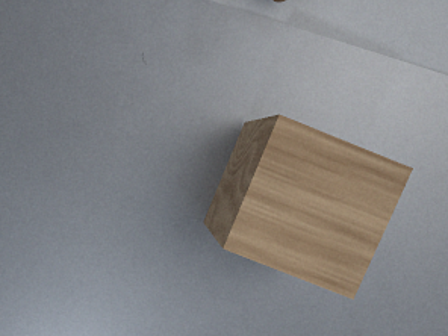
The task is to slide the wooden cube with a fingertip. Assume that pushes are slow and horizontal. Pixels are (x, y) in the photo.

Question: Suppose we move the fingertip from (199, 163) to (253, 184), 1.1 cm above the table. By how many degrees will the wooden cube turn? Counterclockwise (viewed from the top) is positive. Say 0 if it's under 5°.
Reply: 0

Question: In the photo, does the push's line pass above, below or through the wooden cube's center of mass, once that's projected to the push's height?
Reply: Through it

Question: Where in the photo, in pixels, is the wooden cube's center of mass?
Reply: (291, 199)
